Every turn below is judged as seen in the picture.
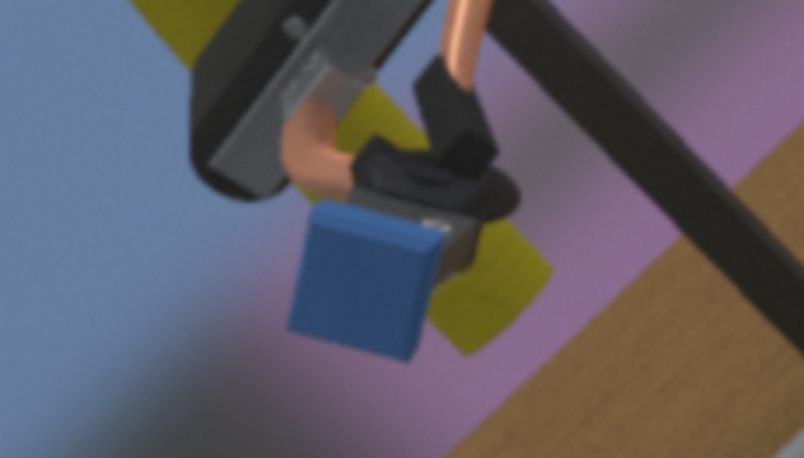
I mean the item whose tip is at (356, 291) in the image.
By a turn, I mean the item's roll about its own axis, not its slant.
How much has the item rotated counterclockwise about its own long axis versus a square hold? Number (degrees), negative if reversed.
25
